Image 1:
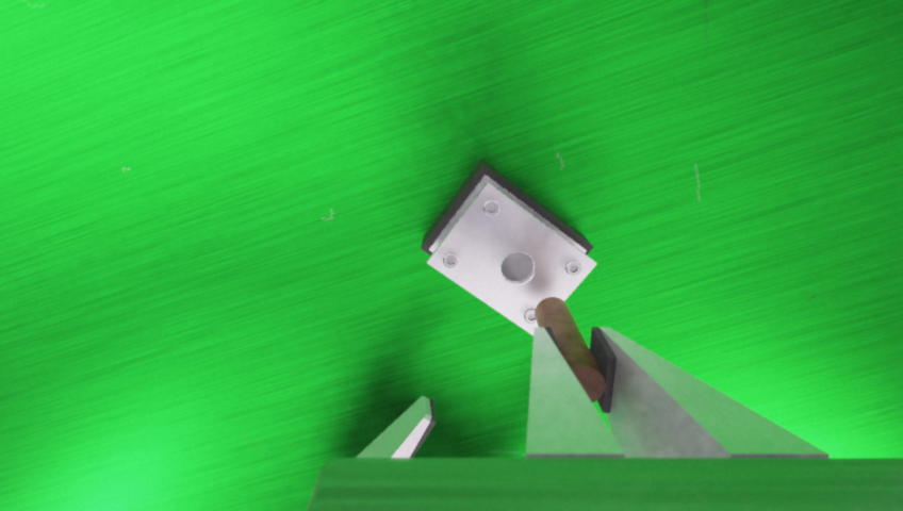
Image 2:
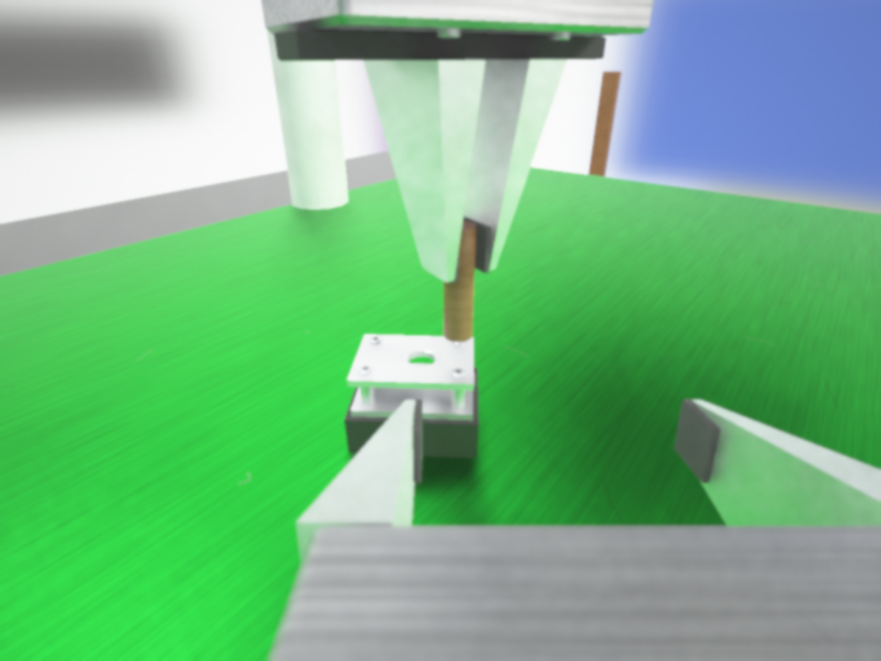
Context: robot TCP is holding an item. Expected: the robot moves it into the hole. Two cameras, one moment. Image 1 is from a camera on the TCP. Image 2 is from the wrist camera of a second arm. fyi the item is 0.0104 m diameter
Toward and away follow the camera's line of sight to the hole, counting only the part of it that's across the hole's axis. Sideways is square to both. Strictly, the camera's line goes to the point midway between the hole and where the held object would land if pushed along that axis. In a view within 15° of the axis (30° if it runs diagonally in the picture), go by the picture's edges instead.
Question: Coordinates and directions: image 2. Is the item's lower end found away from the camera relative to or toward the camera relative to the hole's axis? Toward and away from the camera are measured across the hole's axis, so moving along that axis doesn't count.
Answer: Toward

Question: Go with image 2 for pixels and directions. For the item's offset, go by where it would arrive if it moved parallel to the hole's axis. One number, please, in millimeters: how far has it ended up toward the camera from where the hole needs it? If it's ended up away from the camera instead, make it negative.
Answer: +3.3 mm
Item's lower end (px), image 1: [551, 312]
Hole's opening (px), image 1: [517, 268]
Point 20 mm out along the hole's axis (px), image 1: [526, 293]
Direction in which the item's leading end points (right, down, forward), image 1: [0.00, -0.32, 0.95]
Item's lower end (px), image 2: [457, 335]
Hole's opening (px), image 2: [421, 358]
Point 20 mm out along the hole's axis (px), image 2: [420, 310]
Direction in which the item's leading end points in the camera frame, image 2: [0.00, 0.87, 0.49]
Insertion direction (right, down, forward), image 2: [0.00, 0.87, 0.49]
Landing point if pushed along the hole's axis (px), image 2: [457, 362]
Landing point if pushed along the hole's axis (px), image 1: [545, 297]

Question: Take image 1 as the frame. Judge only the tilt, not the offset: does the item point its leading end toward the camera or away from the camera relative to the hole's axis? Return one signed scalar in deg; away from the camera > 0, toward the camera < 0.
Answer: 0
